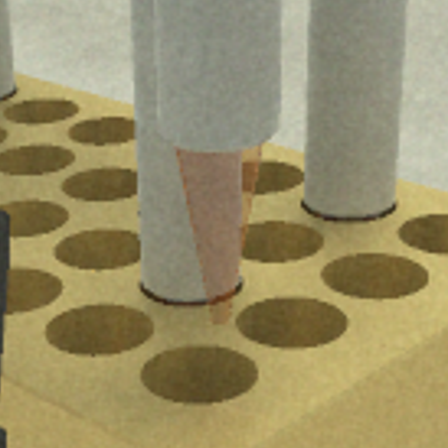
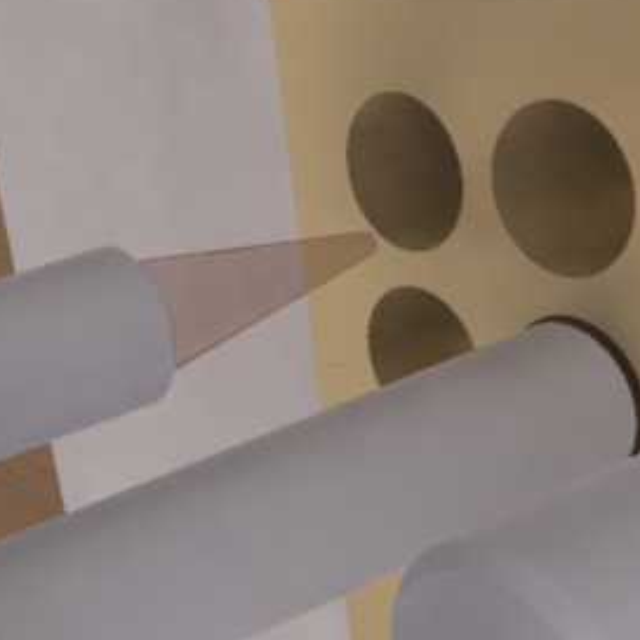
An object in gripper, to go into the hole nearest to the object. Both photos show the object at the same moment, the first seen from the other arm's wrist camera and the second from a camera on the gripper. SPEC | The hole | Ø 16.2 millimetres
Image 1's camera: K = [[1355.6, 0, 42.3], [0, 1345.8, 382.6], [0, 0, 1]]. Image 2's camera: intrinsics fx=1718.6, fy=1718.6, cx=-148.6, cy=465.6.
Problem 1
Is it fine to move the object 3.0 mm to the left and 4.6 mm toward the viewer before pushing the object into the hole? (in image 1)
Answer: Yes. It's already straight, so go ahead.
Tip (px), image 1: x=220, y=321
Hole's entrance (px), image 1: x=199, y=373
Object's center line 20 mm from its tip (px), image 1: x=219, y=187
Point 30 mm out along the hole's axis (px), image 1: x=195, y=169
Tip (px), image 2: x=369, y=242
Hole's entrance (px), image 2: x=402, y=172
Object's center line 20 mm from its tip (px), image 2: x=201, y=300
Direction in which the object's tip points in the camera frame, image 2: [0.89, -0.31, 0.33]
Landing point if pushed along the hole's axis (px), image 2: x=414, y=226
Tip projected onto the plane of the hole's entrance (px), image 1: x=220, y=356
